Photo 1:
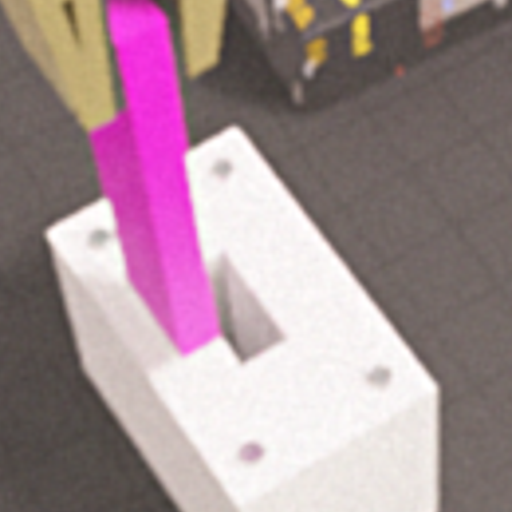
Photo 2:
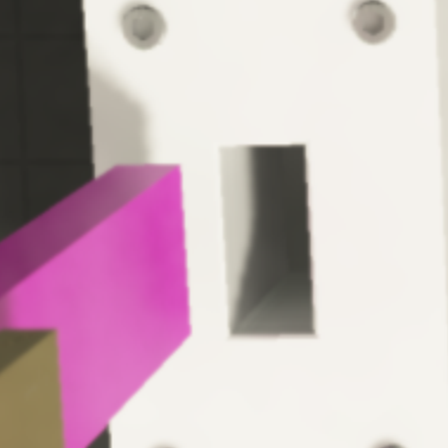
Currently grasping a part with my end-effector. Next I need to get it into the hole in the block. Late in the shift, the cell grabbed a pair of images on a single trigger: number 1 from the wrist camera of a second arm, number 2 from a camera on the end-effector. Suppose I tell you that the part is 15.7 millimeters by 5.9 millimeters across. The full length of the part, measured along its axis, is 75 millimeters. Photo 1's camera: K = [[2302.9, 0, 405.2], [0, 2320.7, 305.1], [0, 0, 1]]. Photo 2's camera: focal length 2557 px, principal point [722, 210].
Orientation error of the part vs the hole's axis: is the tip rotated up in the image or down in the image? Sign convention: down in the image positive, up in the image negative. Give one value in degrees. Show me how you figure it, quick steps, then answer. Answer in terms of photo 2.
Tip at [154, 250]
30 mm back along its center line: [65, 326]
If it were straight, that would be at [70, 316]
The difference has a component of 9.6 px down in the image
At about 12.51 px/mm, that's 9.6 / 12.51 = 0.8 mm
Its back end leans asin(0.8 / 30) = 2° that way, so its tip points up in the image
Answer: -2
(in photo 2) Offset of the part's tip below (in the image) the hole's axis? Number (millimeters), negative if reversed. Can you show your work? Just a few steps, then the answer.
Tip at [154, 250], hole at [266, 241]
Gap along the axis ≈ 7.0 mm
Pushed straight in, it lands at [170, 237]
Its miss has a component of 3.9 px up in the image
Scale that way ≈ 10.64 px/mm
Offset = 3.9 / 10.64 = 0.4 mm
Answer: -0.4
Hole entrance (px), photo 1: [231, 306]
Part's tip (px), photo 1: [171, 309]
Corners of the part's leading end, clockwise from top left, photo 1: [124, 278], [160, 257], [219, 340], [183, 361]
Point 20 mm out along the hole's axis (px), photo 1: [220, 231]
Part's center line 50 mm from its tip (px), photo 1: [130, 108]
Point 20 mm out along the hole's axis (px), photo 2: [224, 281]
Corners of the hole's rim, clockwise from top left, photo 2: [217, 146], [305, 144], [314, 334], [227, 336]
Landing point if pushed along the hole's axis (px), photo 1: [176, 334]
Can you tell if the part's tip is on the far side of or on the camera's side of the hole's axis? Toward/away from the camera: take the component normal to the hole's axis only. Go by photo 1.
Camera's side
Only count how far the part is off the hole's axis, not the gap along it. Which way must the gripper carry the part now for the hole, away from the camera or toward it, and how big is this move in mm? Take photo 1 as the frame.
Away from the camera, 2.9 mm.
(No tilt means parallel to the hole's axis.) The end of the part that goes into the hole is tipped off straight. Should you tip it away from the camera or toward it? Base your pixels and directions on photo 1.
toward
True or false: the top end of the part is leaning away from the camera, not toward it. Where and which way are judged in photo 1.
False
